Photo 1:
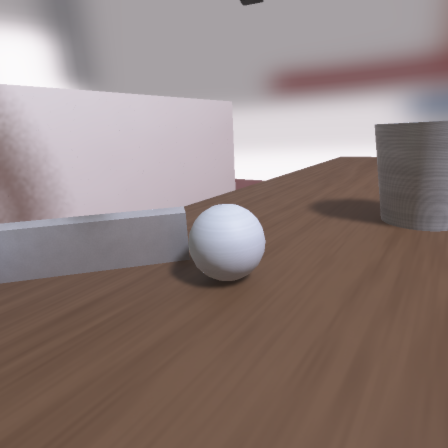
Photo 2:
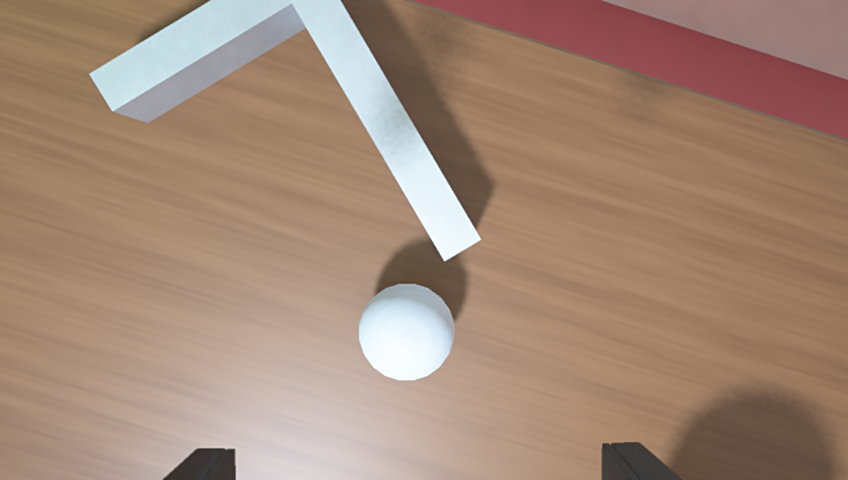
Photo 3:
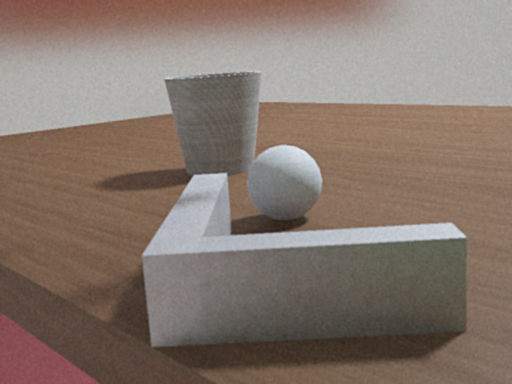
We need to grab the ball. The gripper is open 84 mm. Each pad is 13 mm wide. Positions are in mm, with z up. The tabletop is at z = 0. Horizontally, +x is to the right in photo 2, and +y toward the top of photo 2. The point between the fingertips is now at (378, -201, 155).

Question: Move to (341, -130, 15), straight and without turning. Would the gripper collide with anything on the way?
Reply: Yes

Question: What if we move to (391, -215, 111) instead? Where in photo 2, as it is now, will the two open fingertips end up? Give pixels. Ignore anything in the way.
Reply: (322, 456) and (596, 453)
